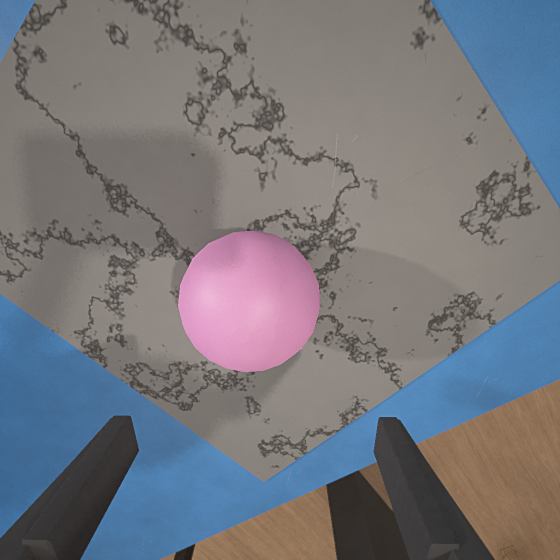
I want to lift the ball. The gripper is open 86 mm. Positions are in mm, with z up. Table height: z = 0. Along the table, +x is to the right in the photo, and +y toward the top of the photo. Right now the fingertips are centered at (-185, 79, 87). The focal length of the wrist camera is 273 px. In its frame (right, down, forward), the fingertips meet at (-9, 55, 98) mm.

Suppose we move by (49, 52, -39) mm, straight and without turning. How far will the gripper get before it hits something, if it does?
About 43 mm
